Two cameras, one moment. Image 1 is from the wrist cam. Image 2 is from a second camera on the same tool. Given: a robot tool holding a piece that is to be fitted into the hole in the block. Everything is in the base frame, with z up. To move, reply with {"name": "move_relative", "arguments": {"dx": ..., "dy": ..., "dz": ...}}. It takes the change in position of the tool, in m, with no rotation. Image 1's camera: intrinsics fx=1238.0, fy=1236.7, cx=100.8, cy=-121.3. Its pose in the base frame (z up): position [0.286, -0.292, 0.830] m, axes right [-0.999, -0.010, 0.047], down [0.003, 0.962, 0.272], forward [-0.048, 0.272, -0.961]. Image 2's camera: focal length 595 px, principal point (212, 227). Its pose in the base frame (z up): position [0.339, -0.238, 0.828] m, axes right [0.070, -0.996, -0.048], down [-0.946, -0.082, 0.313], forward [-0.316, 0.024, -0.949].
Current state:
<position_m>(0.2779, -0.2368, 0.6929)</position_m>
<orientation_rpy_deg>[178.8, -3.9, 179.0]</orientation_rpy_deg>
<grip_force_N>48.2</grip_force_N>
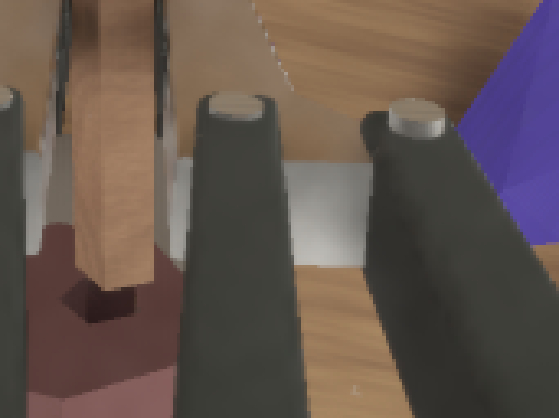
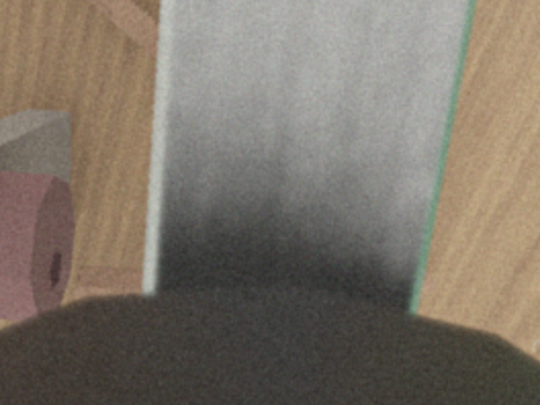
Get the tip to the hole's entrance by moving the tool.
{"name": "move_relative", "arguments": {"dx": 0.0018, "dy": 0.0077, "dz": -0.0049}}

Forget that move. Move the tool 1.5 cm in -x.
{"name": "move_relative", "arguments": {"dx": -0.0150, "dy": 0.0000, "dz": 0.0000}}

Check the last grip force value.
48.2 N
